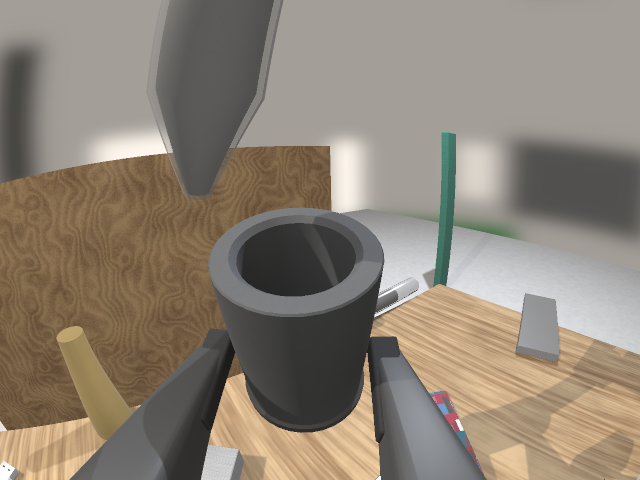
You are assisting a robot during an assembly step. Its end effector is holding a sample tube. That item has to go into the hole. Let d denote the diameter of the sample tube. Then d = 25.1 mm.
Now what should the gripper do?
Swing the sample tube's tail end 12° left and 4° closer to the camera, pivoting on its tip. Move the sample tube 20.3 mm right and 9.1 mm closer to the camera. Then slide it straight in.

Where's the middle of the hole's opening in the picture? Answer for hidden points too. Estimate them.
x=295, y=248

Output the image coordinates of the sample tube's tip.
x=197, y=195

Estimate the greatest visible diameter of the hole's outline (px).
121 px

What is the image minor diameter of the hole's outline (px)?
72 px

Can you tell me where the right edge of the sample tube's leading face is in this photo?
x=211, y=195

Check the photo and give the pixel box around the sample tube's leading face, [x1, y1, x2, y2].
[184, 190, 211, 200]

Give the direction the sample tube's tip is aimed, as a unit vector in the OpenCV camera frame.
[-0.18, 0.88, 0.44]

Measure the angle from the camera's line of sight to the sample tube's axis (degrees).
70°

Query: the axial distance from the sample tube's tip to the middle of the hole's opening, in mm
12.5 mm

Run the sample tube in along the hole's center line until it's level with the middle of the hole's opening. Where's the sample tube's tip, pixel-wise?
x=208, y=240

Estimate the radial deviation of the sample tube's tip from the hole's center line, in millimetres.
22.2 mm
